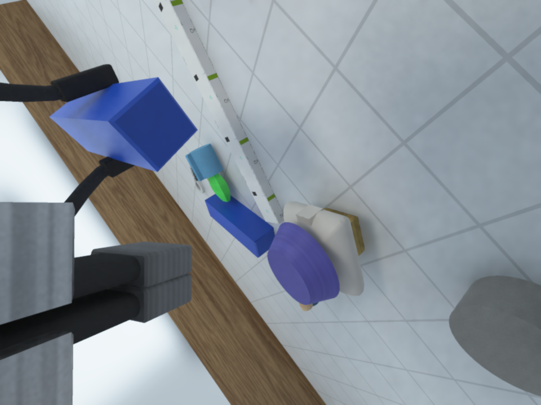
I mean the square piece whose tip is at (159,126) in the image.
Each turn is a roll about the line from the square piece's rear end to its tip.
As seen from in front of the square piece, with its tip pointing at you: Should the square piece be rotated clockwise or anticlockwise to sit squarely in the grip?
Clockwise
